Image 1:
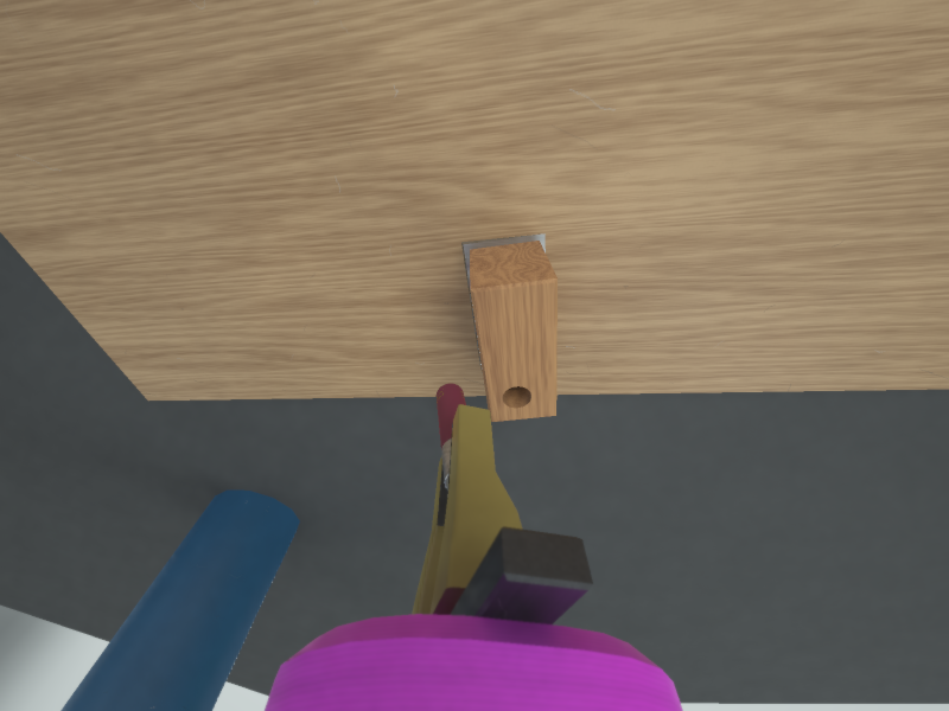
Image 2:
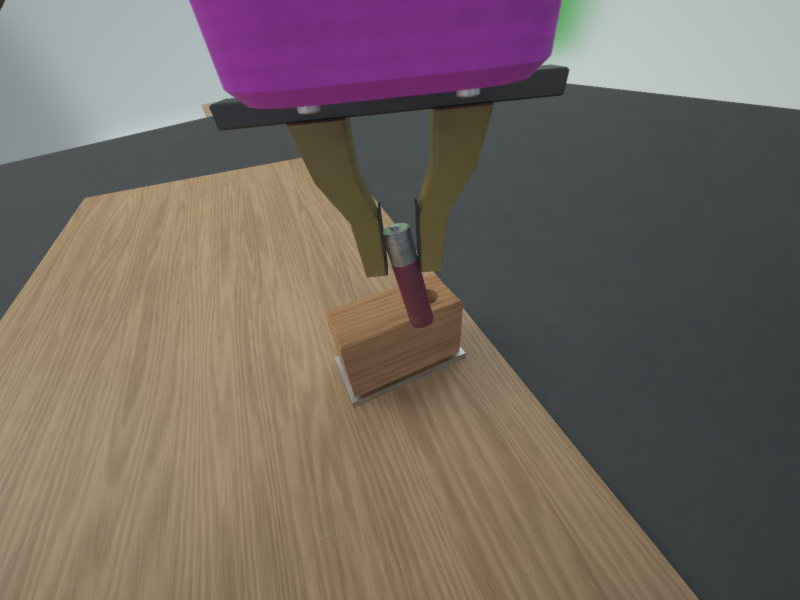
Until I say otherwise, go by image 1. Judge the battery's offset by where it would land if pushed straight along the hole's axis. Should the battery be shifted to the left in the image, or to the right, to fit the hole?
It should be shifted to the right.
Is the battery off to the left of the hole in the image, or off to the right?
It's off to the left.
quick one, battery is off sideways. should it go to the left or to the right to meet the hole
to the right
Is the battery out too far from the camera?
No
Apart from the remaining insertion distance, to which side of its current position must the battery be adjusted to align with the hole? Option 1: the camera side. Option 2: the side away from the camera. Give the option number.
2
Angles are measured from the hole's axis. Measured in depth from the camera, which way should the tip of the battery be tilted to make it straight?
Toward the camera
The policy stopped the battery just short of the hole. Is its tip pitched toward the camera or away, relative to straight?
Its tip is pitched away from the camera.
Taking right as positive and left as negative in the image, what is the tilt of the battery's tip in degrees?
-8°
